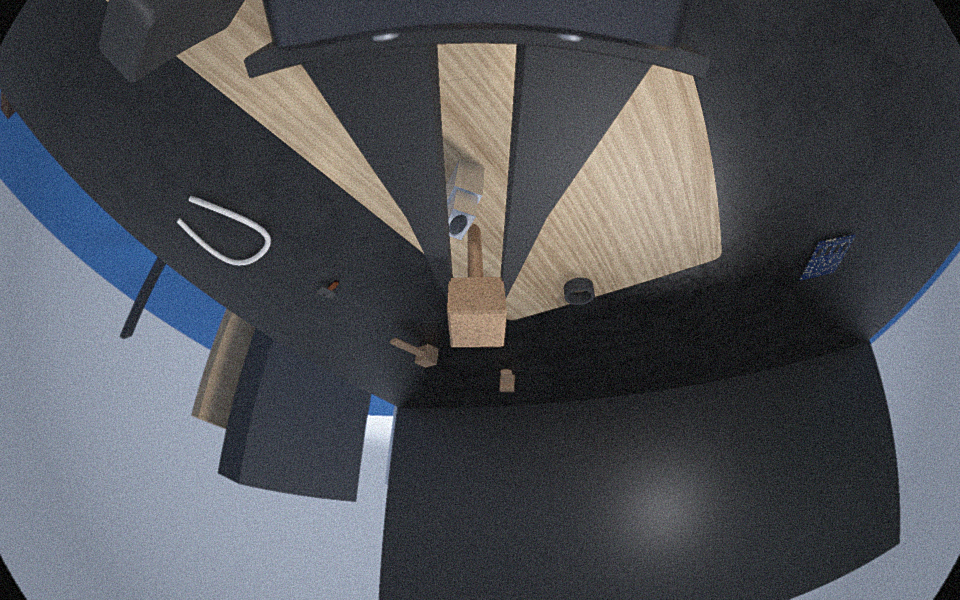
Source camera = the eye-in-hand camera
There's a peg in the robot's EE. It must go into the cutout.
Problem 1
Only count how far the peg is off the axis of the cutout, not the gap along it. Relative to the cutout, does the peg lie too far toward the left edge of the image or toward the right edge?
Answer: It lies too far toward the right edge.

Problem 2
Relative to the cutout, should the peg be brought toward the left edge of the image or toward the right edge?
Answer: It should be brought toward the left edge.

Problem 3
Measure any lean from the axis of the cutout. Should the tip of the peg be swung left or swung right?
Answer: It should be swung right.

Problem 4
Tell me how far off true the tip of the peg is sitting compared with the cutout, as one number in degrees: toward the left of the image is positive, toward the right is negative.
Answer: 3°

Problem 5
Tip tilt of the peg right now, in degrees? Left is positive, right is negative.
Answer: +3°

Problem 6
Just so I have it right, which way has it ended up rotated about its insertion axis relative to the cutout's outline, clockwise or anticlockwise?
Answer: Anticlockwise

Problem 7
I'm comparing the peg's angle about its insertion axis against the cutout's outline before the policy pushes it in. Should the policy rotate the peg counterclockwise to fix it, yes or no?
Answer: No.

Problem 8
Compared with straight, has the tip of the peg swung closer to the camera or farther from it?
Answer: farther

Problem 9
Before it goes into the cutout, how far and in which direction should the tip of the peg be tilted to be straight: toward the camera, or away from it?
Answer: 13° toward the camera

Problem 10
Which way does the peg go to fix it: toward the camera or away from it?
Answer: Away from the camera, 3 mm.

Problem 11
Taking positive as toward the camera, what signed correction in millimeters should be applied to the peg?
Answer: -3 mm

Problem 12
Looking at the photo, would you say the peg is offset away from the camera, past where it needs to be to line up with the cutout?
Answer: No
